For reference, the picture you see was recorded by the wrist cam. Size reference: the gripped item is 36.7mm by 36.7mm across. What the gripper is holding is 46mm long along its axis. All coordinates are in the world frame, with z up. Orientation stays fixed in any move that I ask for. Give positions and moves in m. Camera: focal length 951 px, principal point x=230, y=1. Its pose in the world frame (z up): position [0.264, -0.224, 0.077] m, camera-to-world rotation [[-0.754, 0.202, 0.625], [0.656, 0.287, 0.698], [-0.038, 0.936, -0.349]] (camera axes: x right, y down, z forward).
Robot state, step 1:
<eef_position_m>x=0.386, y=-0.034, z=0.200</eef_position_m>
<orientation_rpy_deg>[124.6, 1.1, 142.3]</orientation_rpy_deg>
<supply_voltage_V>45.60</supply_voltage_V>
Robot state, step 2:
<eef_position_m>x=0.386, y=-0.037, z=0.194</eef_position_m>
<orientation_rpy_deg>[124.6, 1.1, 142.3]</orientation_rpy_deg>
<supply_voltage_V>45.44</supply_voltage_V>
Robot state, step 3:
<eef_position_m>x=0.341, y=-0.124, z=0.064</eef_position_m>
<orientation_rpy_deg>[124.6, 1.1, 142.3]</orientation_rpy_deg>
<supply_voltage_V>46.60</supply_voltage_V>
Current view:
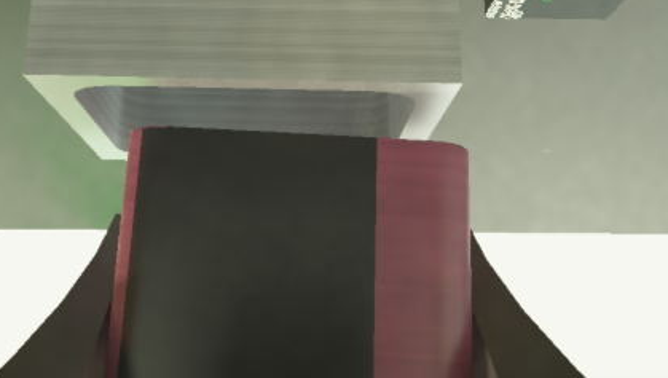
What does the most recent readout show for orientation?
[124.6, 1.1, 142.3]

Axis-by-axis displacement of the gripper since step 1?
x=-0.045, y=-0.090, z=-0.136

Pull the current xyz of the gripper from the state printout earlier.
x=0.341, y=-0.124, z=0.064

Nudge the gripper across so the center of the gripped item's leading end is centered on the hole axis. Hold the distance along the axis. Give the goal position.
x=0.346, y=-0.127, z=0.064
